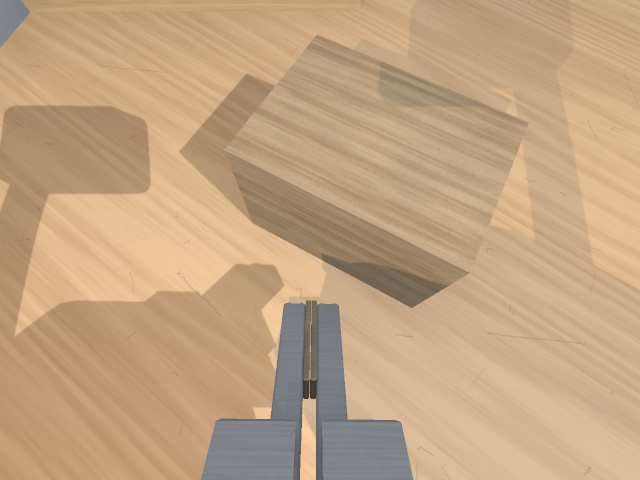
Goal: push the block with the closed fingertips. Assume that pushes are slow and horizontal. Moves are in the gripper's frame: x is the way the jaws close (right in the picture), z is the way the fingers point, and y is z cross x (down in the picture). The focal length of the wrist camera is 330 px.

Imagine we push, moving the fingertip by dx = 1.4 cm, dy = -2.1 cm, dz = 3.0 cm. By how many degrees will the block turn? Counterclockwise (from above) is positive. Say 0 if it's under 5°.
0

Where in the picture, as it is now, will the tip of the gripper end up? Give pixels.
[349, 213]

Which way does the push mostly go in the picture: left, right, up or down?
up

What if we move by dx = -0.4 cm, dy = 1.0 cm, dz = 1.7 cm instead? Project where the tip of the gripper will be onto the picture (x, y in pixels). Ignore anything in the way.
[302, 295]

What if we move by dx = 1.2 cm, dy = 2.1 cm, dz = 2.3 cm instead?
[337, 305]

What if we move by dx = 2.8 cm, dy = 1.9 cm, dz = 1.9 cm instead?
[376, 310]
